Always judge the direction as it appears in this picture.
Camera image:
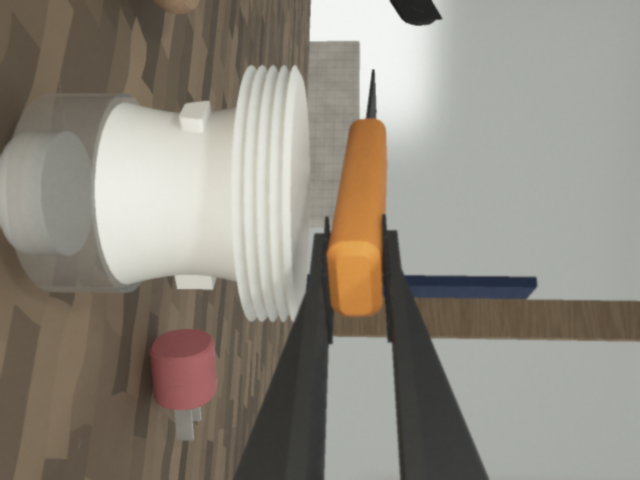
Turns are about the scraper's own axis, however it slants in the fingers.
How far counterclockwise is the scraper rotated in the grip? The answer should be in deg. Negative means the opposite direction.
0
